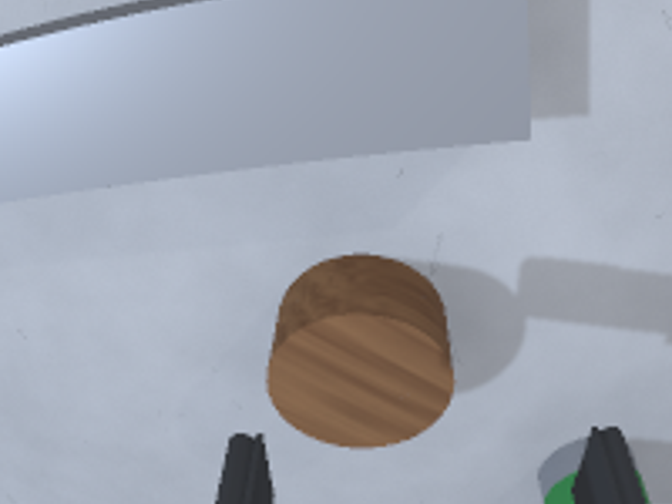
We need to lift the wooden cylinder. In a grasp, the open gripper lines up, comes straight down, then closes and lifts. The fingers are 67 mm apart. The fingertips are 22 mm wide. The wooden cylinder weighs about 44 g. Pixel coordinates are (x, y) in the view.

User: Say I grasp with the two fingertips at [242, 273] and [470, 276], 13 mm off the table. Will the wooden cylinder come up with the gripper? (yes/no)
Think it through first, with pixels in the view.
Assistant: Way in: clear.
The fingers overlap it by 17 mm from their tips.
They only catch its edge, so the first finger pushes it aside.
Answer: no
